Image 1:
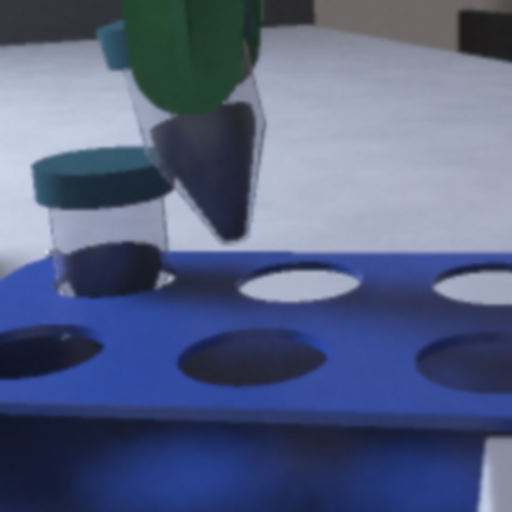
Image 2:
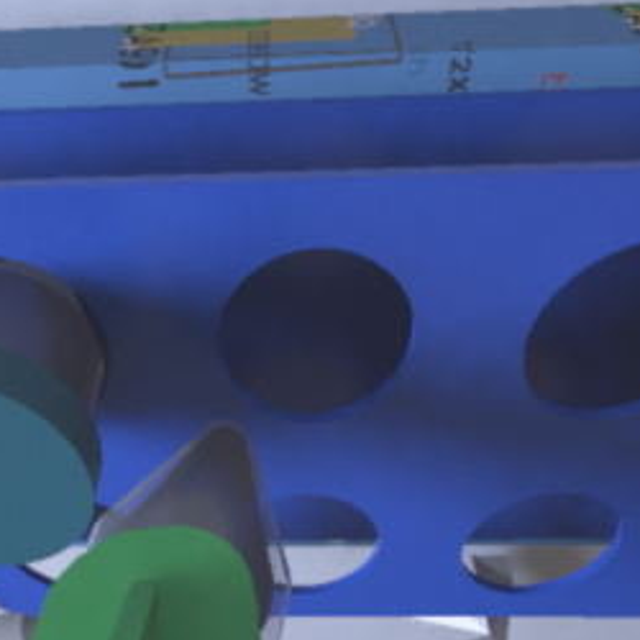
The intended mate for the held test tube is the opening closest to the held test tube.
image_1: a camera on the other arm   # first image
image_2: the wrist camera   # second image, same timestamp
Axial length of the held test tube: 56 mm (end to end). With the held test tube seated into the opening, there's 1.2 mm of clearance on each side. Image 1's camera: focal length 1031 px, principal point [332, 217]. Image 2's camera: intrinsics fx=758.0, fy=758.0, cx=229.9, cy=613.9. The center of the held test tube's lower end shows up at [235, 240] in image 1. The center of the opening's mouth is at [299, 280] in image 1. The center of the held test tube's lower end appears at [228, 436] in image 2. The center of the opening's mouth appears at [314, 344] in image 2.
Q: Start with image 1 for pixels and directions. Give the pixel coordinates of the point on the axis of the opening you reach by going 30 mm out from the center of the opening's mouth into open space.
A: [293, 161]
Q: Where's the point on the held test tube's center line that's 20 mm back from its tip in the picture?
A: [213, 161]
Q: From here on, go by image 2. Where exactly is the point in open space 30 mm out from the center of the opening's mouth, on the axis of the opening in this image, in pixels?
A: [321, 476]
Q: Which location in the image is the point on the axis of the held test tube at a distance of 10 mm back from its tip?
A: [214, 484]
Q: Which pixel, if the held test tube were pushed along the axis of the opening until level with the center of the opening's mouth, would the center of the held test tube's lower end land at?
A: [230, 387]
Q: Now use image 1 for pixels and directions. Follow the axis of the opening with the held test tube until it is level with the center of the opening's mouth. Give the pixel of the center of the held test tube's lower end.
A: [238, 289]
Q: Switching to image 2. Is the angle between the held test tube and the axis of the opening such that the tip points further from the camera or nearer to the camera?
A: nearer
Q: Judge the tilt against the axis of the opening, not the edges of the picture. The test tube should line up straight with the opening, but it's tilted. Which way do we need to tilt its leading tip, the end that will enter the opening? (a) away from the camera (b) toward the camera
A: a
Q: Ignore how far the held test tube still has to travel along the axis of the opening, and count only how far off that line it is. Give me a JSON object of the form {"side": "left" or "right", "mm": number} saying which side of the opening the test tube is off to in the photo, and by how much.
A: {"side": "left", "mm": 13.5}
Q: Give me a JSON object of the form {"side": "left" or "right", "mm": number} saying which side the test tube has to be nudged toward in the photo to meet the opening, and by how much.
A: {"side": "right", "mm": 13.5}
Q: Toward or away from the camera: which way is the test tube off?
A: Away from the camera
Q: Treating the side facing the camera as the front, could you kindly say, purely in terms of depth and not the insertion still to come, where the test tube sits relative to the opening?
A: Behind it
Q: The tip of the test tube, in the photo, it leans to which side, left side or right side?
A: right
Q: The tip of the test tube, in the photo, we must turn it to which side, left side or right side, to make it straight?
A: left
